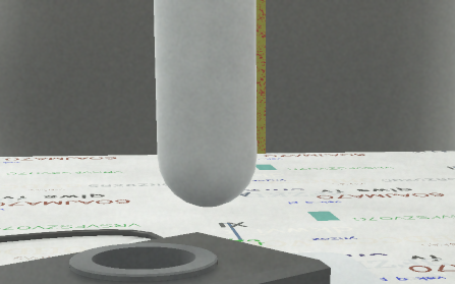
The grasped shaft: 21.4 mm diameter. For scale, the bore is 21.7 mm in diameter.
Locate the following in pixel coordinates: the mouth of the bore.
(144, 257)
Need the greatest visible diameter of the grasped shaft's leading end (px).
20 px
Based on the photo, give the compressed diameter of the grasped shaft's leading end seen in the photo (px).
2 px
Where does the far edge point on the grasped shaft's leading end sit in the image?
(207, 205)
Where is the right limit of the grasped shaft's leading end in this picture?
(217, 205)
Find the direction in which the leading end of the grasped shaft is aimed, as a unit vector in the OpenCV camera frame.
[-0.01, 0.98, 0.19]
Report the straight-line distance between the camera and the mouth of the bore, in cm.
23.5 cm
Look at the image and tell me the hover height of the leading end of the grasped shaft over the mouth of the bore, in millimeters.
9 mm
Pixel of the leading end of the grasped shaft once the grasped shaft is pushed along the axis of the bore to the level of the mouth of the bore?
(208, 246)
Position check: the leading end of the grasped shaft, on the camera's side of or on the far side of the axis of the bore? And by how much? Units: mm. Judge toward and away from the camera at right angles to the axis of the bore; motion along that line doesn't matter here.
Far side, 10 mm
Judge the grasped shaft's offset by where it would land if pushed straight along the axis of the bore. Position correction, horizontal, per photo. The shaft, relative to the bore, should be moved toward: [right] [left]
Left
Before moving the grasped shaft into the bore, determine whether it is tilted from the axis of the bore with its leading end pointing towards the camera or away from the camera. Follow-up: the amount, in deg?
Towards, 4°
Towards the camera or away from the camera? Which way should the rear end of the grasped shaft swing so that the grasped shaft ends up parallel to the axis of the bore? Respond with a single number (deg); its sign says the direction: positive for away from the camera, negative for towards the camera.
-4
